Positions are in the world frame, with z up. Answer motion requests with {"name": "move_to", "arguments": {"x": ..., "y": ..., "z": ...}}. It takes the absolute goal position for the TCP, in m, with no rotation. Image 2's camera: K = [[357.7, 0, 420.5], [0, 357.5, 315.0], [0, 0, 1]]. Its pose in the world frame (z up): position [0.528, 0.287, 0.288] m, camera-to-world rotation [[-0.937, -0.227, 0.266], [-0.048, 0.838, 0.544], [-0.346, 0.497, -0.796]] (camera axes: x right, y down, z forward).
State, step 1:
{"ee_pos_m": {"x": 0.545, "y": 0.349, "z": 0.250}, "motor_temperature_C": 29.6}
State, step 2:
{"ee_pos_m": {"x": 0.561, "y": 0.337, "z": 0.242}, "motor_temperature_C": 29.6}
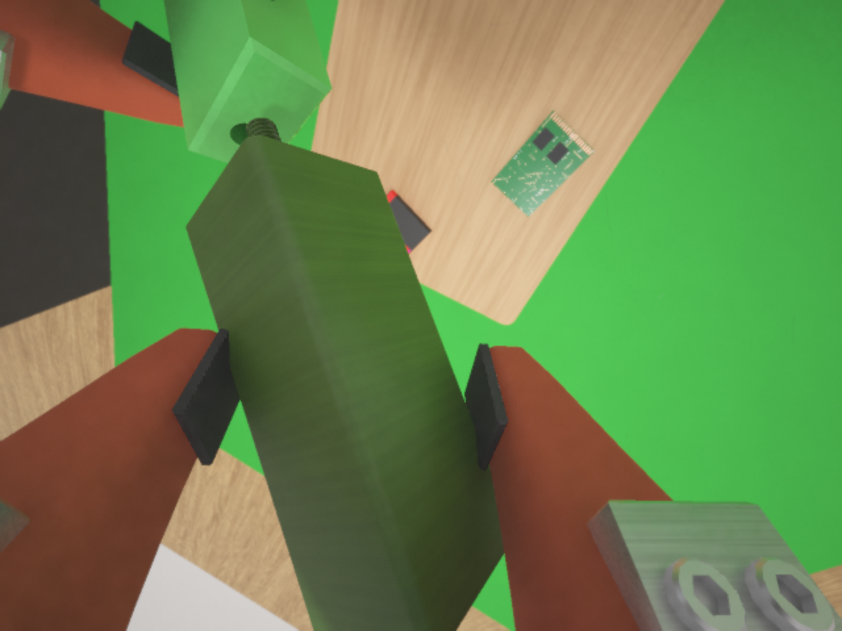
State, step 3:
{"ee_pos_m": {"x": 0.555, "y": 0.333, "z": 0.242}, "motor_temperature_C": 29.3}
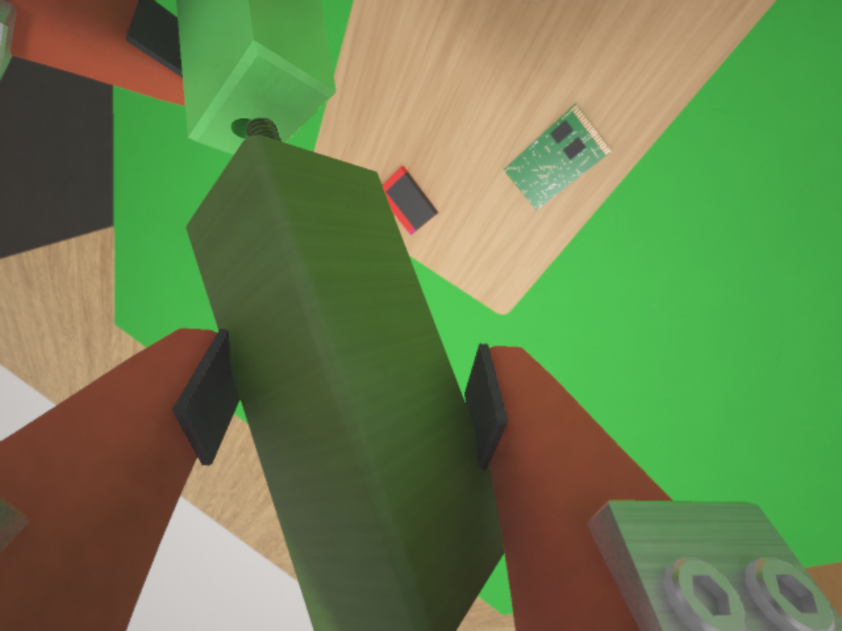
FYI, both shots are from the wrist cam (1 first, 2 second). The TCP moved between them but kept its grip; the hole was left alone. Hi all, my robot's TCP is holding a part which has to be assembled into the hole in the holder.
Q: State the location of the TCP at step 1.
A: {"x": 0.545, "y": 0.349, "z": 0.250}

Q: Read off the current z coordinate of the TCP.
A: 0.242

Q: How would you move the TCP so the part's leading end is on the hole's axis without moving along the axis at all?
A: {"name": "move_to", "arguments": {"x": 0.561, "y": 0.338, "z": 0.240}}
